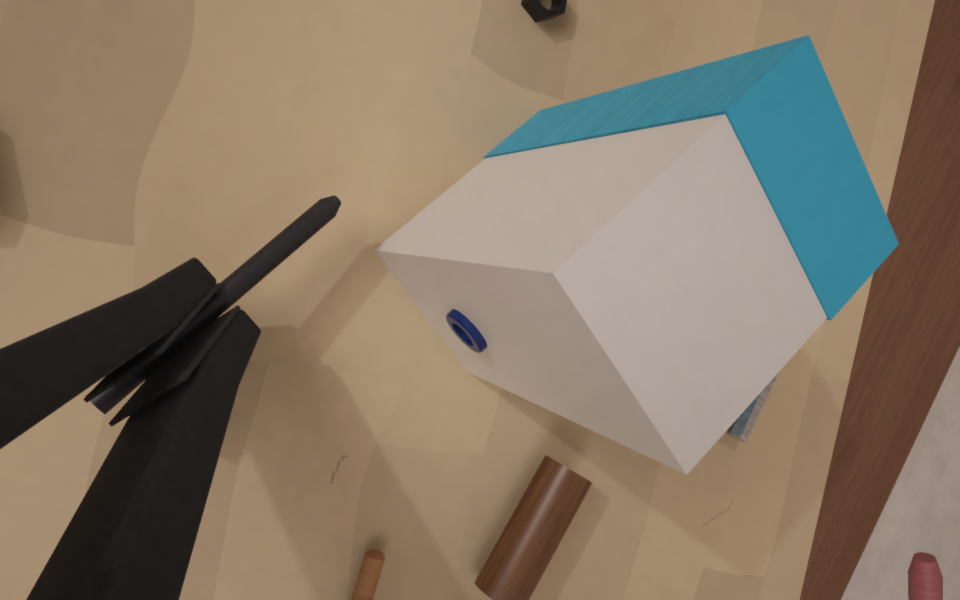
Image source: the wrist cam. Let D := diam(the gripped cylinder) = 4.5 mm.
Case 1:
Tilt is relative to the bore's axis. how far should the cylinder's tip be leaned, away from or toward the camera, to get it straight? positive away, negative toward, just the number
-7°
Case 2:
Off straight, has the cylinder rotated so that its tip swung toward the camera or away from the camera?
Away from the camera
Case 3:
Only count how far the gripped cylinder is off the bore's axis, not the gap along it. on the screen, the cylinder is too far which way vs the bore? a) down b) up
b
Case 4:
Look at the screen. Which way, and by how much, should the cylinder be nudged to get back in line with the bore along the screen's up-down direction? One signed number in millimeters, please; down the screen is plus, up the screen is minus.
+37.0 mm
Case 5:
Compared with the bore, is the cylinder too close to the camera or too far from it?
Too far
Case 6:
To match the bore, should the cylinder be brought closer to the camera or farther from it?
Closer
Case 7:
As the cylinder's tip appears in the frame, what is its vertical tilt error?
Tip tilted up
